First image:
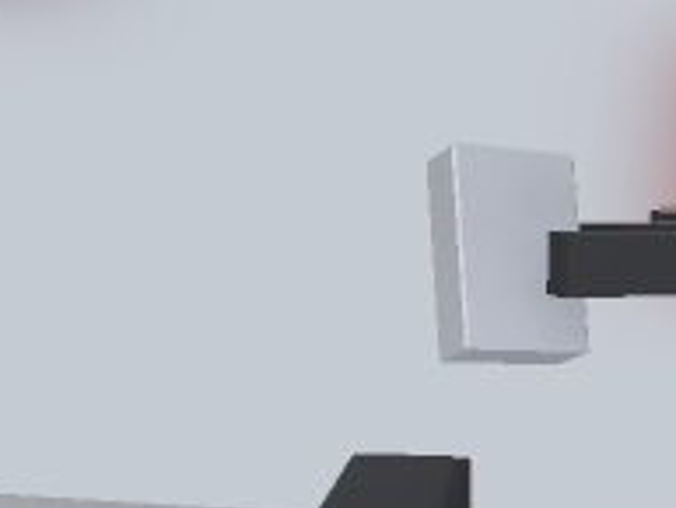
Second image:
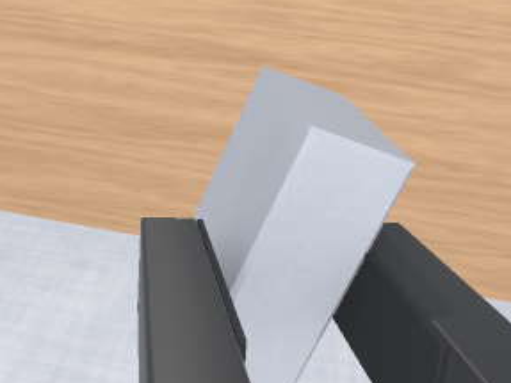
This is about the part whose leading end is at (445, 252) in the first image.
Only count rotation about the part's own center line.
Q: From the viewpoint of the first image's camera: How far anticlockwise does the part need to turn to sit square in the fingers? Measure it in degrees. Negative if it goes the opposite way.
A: -19
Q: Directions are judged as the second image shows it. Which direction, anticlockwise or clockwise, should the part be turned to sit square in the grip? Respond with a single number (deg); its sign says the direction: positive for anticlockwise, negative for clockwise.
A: 19
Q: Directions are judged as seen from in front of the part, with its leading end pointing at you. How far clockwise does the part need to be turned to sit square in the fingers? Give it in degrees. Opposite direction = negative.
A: 19
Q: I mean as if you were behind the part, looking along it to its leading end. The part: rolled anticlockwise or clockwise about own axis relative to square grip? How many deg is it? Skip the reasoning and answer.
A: clockwise, 19°
